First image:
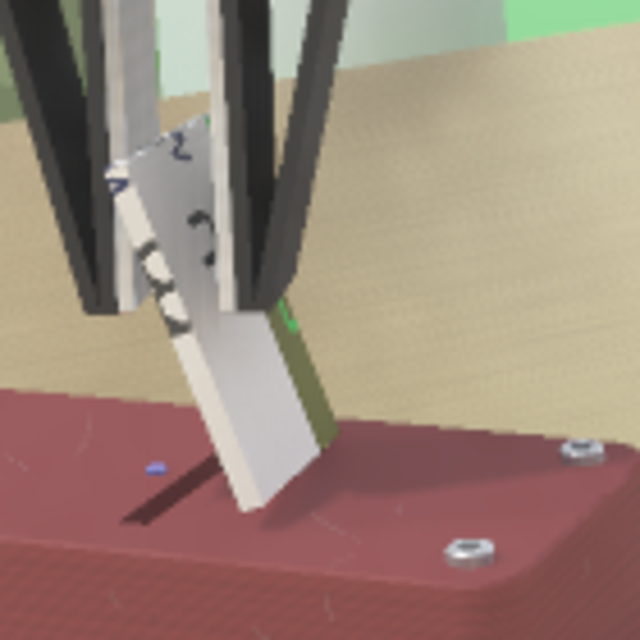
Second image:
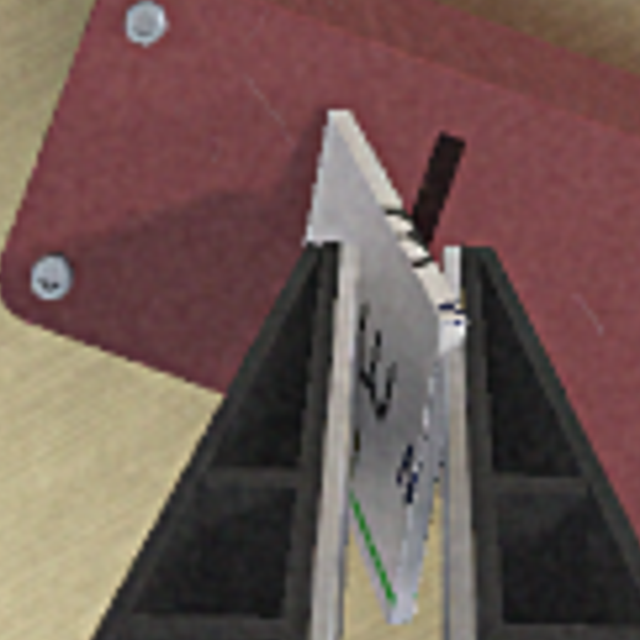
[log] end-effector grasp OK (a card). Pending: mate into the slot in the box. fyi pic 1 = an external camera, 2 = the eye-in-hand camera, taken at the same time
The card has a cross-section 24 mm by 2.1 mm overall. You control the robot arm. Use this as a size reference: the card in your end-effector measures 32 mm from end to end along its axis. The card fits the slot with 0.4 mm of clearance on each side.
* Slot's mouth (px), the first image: (198, 476)
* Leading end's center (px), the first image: (293, 472)
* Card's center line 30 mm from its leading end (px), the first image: (168, 160)
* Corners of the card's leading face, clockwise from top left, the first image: (242, 514), (320, 440), (341, 433), (264, 507)
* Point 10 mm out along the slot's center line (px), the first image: (188, 371)
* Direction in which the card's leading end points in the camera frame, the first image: [0.35, 0.91, 0.20]
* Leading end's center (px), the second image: (316, 230)
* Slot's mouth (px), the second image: (410, 258)
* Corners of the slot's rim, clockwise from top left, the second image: (439, 131), (467, 141), (381, 388), (353, 378)
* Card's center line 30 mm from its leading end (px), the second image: (419, 454)
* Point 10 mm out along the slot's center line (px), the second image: (412, 314)
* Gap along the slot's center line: 1.2 mm
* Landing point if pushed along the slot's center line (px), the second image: (317, 224)
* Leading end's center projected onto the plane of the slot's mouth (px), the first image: (294, 485)
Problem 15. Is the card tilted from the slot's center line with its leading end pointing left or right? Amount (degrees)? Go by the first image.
Right, 17°
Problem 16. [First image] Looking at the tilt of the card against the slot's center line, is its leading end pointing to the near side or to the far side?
Near side
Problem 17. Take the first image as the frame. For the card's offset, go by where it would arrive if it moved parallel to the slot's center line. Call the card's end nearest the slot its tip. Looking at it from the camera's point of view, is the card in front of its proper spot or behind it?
front
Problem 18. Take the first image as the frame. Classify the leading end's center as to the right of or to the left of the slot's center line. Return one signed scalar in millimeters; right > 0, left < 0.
8.6
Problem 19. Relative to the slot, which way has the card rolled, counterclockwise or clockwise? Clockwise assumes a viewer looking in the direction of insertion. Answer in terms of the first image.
Counterclockwise
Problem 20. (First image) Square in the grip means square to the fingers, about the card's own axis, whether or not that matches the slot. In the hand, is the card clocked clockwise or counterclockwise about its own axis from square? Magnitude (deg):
Clockwise, 10°
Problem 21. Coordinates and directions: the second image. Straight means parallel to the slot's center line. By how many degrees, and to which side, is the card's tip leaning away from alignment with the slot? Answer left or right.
18 degrees, left
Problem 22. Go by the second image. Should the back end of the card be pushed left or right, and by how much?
Left, 18°
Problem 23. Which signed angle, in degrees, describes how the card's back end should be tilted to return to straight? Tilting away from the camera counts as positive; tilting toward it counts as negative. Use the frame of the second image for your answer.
-7°
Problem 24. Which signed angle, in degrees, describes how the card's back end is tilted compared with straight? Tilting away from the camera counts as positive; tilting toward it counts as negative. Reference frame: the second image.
+7°
